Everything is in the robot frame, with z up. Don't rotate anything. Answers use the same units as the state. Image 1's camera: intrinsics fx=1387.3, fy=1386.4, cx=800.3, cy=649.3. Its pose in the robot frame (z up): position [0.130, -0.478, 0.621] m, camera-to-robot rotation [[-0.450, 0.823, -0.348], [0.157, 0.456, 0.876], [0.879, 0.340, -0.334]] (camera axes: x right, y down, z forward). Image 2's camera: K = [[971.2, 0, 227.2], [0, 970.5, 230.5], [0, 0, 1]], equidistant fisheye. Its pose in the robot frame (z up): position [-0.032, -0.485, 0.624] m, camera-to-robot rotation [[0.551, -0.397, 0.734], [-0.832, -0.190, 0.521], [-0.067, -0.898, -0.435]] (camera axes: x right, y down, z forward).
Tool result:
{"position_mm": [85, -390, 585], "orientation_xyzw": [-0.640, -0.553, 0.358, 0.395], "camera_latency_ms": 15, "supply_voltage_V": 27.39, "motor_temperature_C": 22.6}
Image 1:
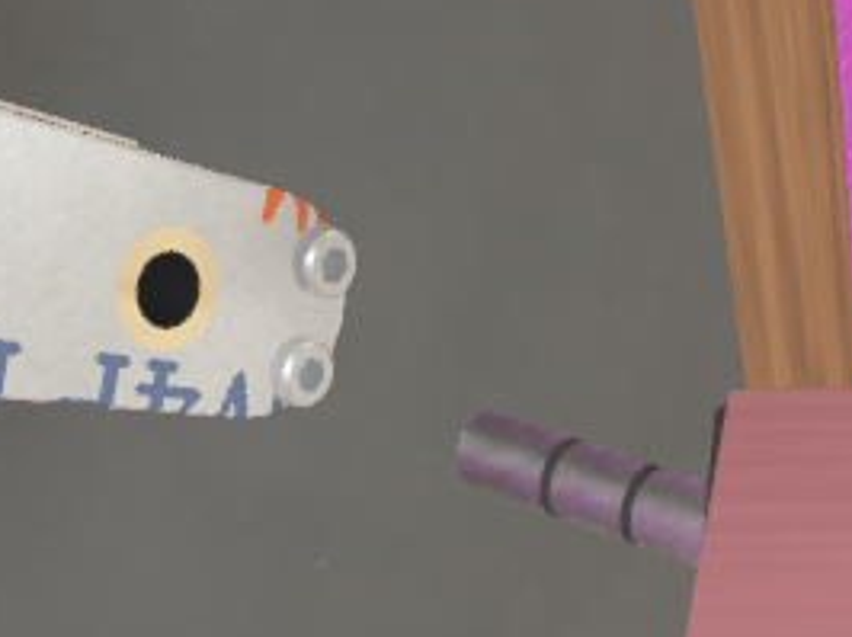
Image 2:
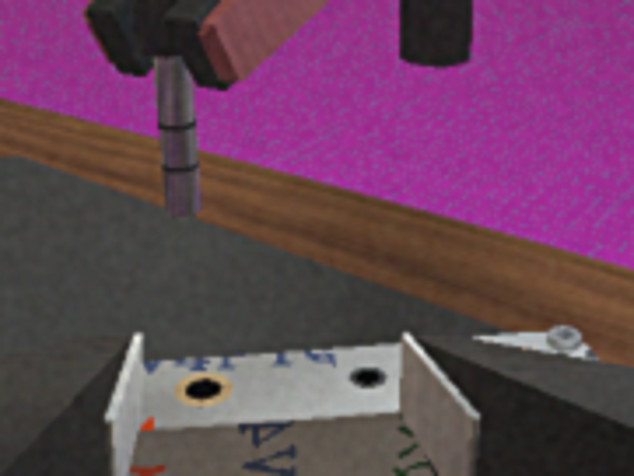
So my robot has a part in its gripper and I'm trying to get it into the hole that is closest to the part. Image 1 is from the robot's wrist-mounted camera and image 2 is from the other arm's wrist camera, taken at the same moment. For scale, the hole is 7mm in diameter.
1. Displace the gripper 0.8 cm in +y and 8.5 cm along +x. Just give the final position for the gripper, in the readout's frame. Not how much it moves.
[170, -382, 585]
